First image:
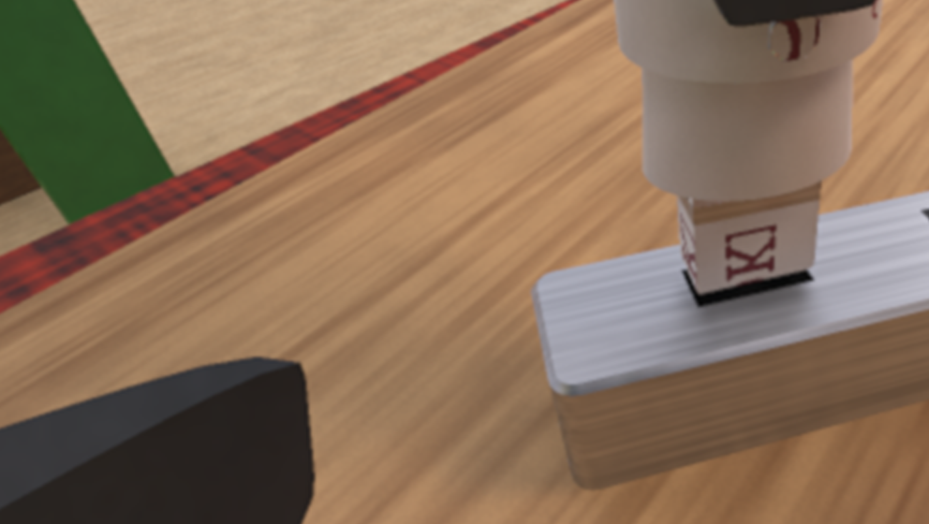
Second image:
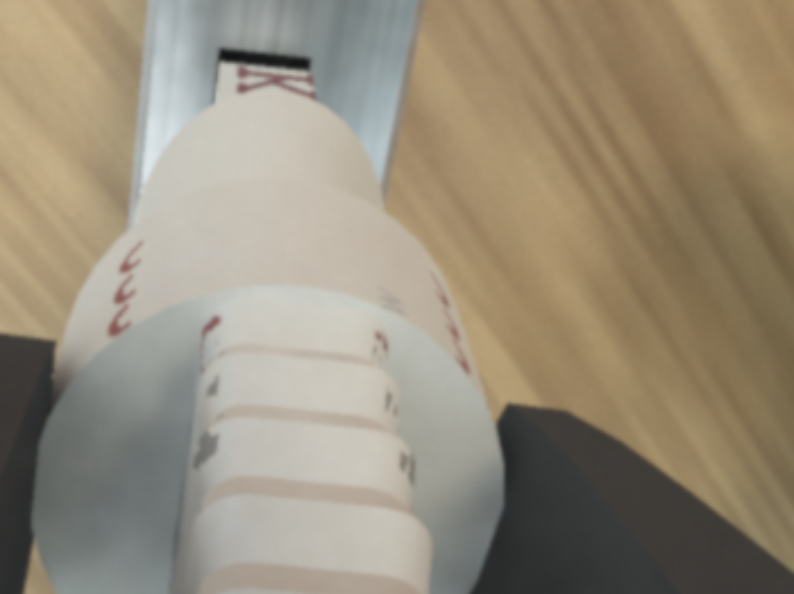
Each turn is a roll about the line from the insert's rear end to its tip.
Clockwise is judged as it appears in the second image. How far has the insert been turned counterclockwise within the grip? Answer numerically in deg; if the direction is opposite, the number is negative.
2
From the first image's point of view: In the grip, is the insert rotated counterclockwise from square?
yes
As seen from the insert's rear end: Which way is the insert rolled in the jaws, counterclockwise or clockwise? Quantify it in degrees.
counterclockwise, 2 degrees
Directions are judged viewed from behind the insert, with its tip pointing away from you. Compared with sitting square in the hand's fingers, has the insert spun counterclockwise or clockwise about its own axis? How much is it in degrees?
counterclockwise, 2 degrees
